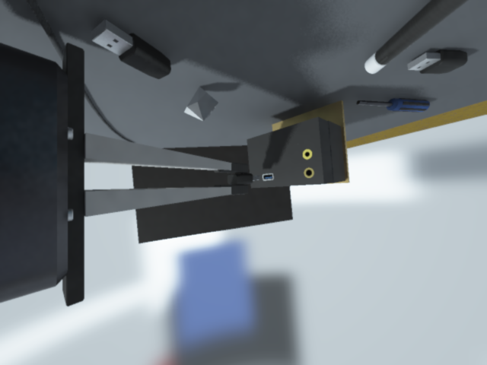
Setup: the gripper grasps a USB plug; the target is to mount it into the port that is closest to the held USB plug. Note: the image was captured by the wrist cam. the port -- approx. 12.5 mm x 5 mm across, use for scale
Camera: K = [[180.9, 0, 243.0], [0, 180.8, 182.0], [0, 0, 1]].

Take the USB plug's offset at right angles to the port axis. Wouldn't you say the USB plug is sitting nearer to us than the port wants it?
No
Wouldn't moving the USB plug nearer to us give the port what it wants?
Yes
